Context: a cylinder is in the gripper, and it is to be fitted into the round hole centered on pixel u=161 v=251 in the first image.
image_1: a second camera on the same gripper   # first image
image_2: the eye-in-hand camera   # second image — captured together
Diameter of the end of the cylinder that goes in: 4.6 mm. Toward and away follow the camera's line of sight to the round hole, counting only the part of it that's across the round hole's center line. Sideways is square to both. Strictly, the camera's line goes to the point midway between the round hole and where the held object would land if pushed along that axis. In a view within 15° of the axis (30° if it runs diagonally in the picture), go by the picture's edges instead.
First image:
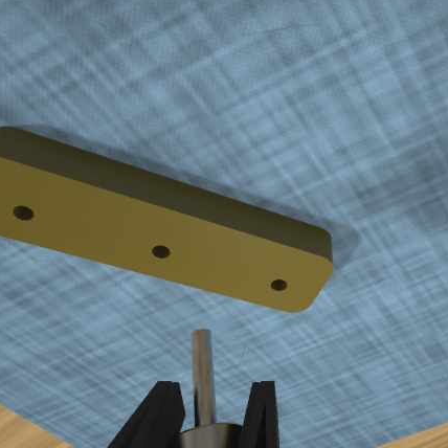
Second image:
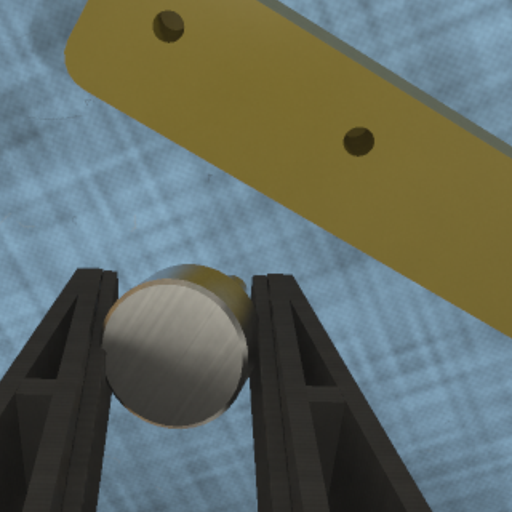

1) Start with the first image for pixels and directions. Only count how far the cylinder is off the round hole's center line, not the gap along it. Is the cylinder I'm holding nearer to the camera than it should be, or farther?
It's nearer than it should be.
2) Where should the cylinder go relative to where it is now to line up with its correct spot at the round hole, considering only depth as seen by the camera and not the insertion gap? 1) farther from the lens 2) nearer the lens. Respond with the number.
1
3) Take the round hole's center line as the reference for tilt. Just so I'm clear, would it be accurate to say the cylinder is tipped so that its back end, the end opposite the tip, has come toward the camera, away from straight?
No
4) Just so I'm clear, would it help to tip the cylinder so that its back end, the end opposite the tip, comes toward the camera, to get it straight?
Yes
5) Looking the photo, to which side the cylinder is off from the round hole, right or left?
Right
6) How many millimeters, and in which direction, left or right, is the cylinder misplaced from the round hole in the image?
15.2 mm, right
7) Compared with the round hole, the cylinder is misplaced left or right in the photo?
Right
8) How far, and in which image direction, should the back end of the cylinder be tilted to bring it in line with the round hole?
14.2° to the left
